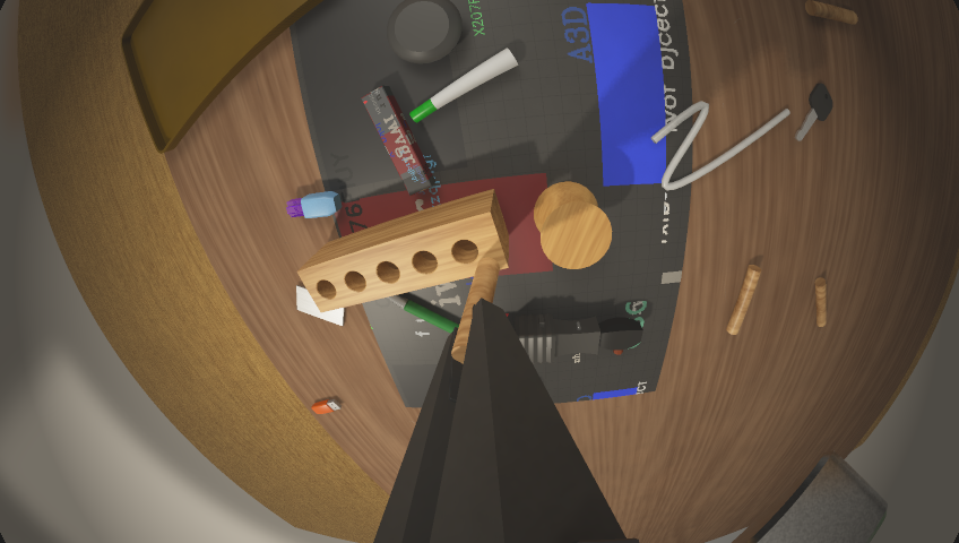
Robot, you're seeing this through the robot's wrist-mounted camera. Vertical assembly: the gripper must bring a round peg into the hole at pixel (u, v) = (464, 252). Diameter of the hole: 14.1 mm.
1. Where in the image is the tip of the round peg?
(488, 266)
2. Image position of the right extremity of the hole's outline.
(478, 254)
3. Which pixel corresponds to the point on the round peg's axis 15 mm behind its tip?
(484, 284)
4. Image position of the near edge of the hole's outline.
(467, 240)
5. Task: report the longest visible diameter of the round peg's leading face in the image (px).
22
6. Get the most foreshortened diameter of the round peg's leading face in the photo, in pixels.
18
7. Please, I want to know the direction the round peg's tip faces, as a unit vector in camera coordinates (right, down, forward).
[0.16, -0.58, 0.80]
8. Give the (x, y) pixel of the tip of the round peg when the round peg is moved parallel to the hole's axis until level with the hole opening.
(488, 265)
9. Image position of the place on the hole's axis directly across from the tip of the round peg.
(464, 252)
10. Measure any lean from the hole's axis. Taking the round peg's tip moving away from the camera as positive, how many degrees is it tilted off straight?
-7°
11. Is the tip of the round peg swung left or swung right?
It's swung right.
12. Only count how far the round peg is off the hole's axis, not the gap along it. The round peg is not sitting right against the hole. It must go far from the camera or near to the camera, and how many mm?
Near to the camera, by 5 mm.
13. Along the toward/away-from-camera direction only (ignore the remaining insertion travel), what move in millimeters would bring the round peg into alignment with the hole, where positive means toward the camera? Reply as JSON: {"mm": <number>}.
{"mm": 5}
